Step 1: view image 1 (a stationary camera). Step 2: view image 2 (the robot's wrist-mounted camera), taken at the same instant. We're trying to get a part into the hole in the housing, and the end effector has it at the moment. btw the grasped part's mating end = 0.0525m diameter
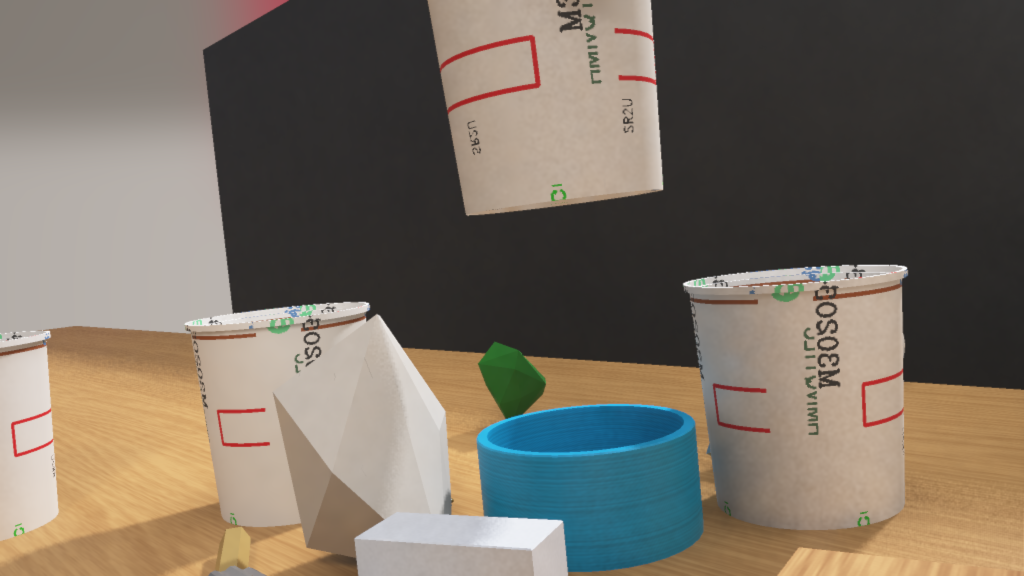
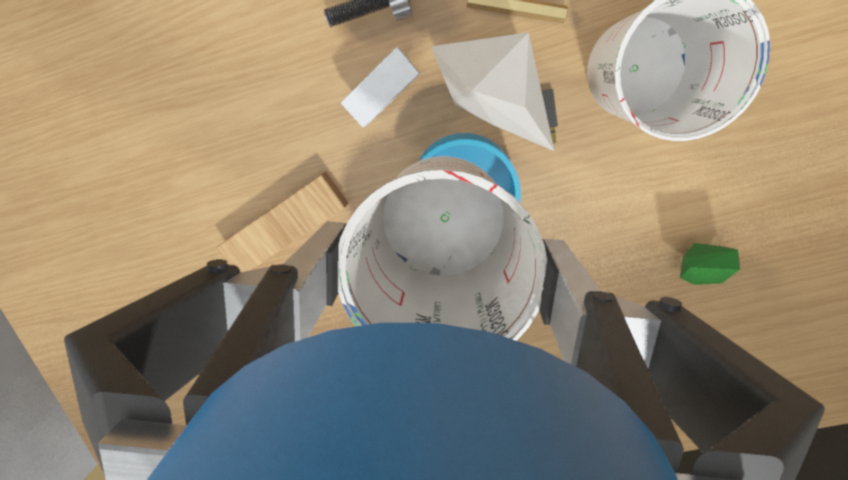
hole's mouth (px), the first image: (584,426)
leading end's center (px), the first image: (564,202)
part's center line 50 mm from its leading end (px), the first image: (540,13)
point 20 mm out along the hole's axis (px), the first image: (578,356)
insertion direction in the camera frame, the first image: [0.09, 0.99, 0.06]
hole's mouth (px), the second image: (464,196)
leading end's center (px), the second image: (443,218)
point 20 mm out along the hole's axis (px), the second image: (464,205)
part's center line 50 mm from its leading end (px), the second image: (441,257)
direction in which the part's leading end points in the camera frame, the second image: [0.05, -0.30, 0.95]
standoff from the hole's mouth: 63.1 mm
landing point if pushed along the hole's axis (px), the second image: (446,186)
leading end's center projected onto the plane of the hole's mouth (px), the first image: (585,436)
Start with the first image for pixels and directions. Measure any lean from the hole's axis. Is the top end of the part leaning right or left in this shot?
Left.
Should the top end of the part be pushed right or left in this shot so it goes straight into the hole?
Right.
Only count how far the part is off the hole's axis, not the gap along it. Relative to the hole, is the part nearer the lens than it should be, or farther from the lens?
Nearer
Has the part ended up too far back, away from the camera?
No
